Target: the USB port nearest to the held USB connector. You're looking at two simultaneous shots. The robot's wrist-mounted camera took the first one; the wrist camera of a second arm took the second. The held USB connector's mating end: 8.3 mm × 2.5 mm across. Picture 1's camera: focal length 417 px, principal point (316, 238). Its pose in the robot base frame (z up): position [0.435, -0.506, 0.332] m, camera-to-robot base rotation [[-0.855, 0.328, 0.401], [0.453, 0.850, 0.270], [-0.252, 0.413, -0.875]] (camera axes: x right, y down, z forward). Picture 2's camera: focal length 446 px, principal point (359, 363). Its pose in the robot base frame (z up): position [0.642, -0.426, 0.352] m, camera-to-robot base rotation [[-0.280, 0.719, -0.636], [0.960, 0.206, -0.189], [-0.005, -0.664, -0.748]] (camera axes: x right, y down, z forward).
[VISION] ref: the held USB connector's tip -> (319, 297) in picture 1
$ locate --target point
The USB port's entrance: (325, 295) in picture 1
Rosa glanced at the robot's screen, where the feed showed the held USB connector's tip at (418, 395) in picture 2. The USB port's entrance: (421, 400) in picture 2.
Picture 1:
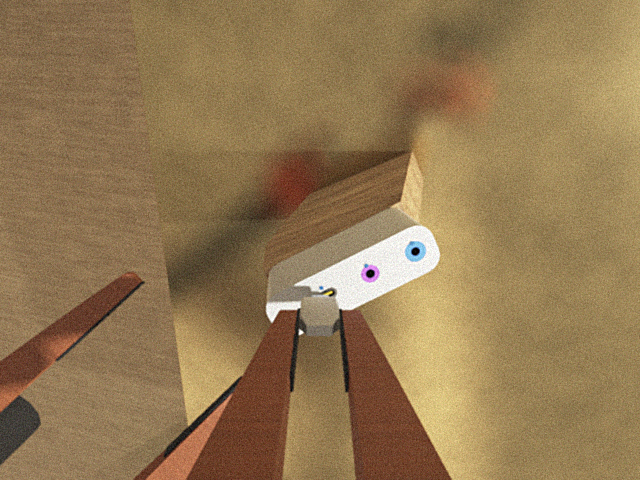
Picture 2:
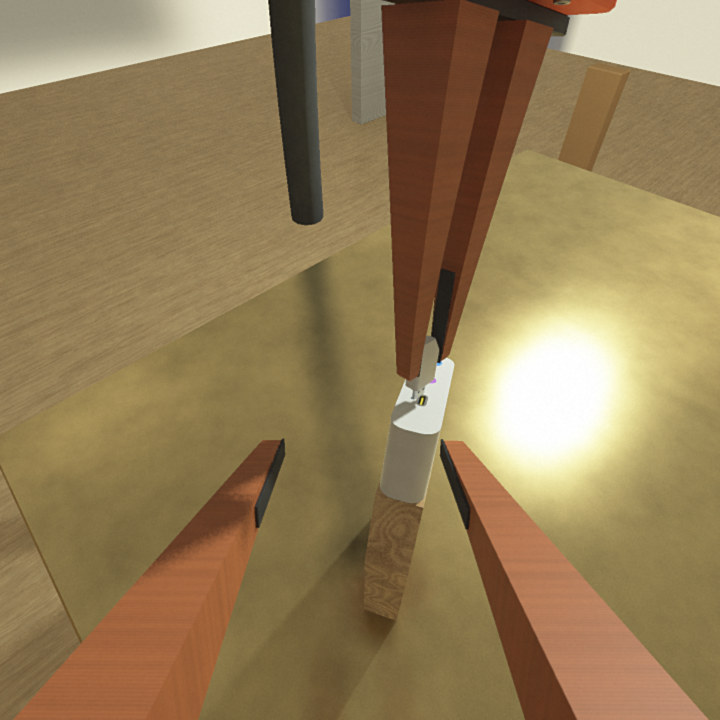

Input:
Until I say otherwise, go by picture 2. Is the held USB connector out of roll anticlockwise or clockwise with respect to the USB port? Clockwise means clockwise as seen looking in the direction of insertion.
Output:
clockwise
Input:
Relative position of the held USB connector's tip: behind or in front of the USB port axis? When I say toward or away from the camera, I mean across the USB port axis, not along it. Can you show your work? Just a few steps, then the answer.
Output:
Picture 2: tip at (418, 395), USB port at (421, 400)
Picture 1: tip at (319, 297), USB port at (325, 295)
Let g be the gap along the axis, d the offset away from picture 2's camera, and s the offset to the right in picture 2
s ≈ -2.2 mm
In picture 2 it looks 1.9 mm out along the axis: 0.86 g + 0.51 d = 1.9
In picture 1 it looks -2.7 mm across the axis (right is positive): 0.96 d + 0.28 s = -2.7
Solving: g = 3.5 mm, d = -2.2 mm
Final answer: in front
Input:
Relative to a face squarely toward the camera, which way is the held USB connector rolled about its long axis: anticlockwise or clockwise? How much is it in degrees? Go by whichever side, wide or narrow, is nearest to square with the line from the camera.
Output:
clockwise, 32 degrees
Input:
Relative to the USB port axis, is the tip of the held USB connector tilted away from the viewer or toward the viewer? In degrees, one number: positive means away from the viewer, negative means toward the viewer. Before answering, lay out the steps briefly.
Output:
If it were straight, the held USB connector would be seen about 60° from end-on
It's seen about 55° from end-on
Its rear end leans 60 - 55 = 5° toward the viewer, so its tip points away from the viewer
Final answer: 5
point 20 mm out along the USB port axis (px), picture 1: (330, 316)
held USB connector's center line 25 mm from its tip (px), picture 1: (319, 325)
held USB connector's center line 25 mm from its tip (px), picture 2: (424, 348)
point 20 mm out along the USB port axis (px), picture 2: (429, 362)
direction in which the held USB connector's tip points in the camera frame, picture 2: [-0.05, 0.85, 0.53]
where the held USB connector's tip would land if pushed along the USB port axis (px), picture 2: (416, 401)
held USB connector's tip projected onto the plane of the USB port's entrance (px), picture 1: (318, 294)
